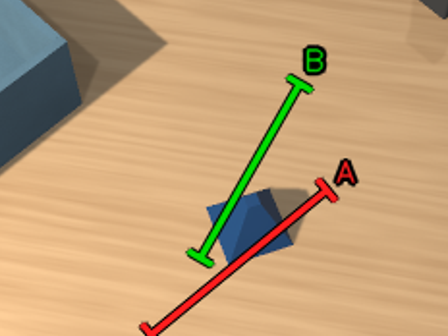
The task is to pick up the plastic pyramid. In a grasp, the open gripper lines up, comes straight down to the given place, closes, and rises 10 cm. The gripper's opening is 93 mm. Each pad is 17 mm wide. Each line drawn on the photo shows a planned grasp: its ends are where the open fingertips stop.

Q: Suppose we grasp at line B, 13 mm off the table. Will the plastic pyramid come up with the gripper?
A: No.
